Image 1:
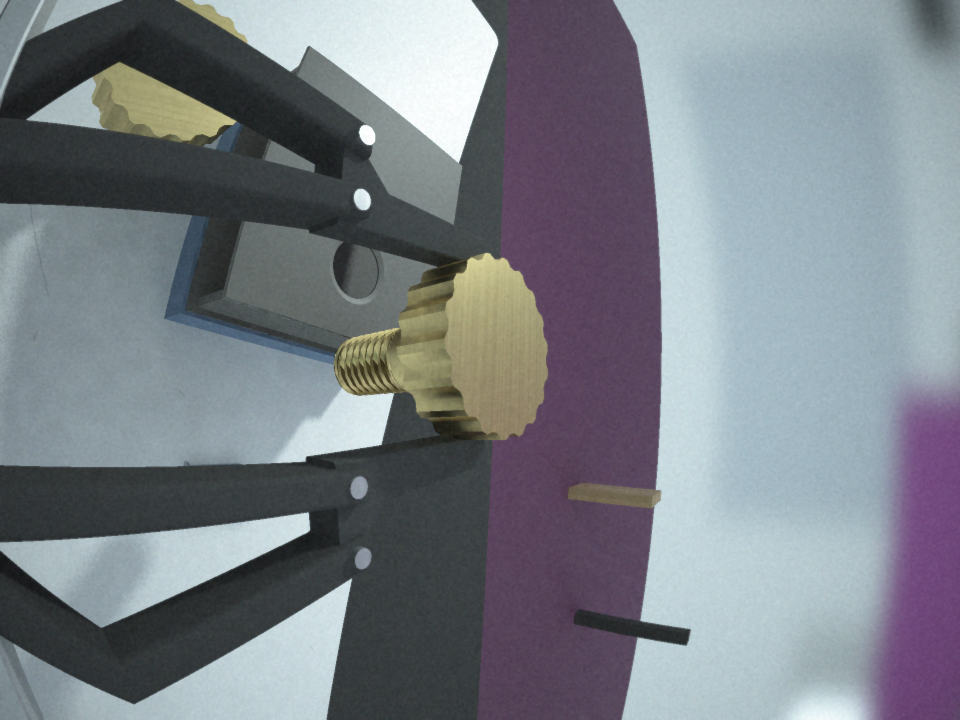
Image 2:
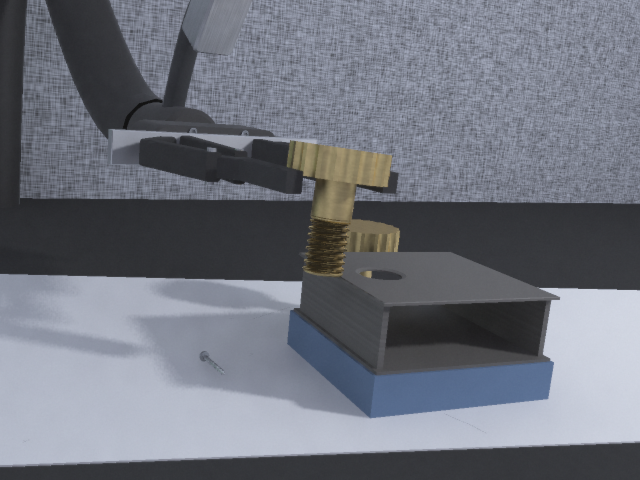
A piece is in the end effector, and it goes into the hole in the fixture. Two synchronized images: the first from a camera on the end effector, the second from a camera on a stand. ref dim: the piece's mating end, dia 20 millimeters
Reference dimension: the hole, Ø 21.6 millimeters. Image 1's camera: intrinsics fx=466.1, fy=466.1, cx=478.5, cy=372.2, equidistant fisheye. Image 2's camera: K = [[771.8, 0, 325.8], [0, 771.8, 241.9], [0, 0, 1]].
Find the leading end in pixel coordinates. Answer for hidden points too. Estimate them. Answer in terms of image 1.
(355,366)
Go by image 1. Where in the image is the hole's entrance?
(358,268)
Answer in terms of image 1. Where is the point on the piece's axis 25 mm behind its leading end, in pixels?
(407,359)
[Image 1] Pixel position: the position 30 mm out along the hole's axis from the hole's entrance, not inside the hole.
(423,254)
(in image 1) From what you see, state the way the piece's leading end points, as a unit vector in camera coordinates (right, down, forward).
[-0.81, 0.08, 0.58]
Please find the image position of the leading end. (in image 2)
(322,272)
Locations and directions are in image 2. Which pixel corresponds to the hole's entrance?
(380,273)
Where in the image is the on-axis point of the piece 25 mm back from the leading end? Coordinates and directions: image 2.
(330,220)
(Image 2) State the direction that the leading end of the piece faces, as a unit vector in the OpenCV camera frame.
[-0.15, 0.98, 0.12]
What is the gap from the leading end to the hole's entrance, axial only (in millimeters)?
1.9
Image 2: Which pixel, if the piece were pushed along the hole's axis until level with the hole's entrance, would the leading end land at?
(322,276)
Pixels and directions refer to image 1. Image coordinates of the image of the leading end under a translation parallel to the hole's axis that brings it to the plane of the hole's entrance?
(351,367)
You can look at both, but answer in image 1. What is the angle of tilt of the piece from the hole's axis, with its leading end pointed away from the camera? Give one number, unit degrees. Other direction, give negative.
+0.7
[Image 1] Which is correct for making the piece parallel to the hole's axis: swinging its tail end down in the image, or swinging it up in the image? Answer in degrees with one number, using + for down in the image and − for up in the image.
+5.0
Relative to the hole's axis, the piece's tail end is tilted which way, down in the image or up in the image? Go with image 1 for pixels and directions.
up
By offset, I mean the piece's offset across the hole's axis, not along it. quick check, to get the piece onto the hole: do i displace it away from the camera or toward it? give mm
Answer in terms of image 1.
away from the camera, 8.2 mm
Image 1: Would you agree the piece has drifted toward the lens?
Yes
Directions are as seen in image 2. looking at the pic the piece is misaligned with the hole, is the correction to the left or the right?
to the right
